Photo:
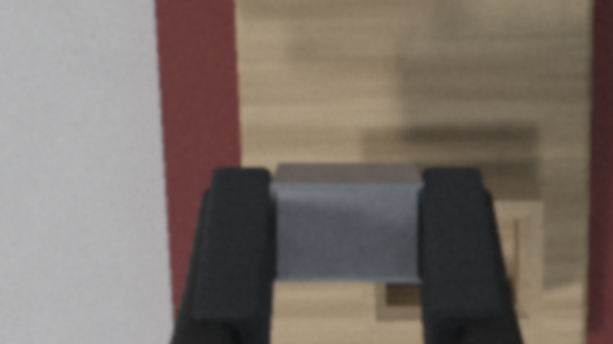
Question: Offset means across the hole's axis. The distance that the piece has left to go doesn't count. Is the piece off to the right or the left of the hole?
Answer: It's off to the left.
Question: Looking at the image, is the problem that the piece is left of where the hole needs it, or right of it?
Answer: It's left of it.
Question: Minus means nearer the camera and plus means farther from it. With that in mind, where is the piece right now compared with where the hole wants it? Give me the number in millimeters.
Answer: -12 mm
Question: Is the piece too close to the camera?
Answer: Yes.
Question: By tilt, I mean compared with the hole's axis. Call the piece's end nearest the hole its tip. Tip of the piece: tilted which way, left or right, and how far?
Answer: 2° to the left
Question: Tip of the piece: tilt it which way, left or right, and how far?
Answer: 2° to the right
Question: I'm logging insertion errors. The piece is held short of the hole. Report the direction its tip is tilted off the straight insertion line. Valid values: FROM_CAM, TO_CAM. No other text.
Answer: FROM_CAM
